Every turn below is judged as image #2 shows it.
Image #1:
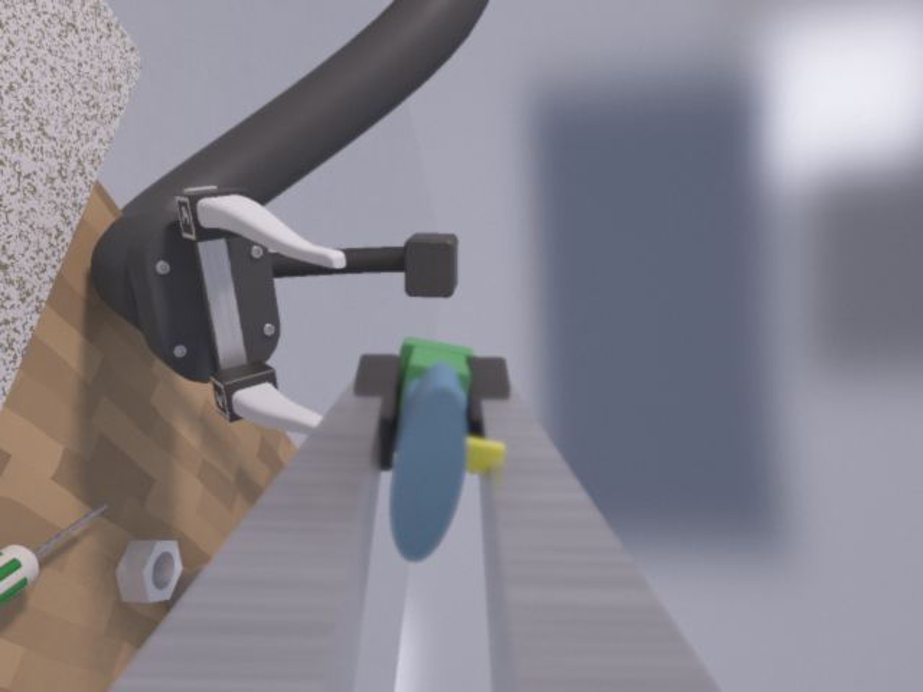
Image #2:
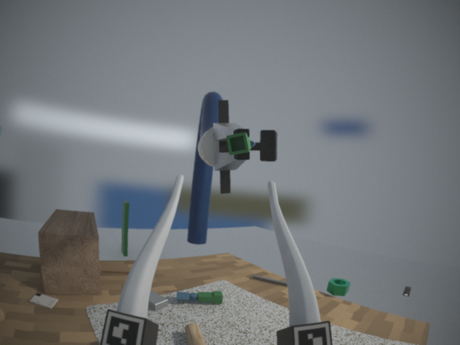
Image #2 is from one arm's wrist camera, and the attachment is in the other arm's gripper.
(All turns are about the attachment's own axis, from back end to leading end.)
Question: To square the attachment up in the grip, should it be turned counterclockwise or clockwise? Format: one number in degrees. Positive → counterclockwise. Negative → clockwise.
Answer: -9.0
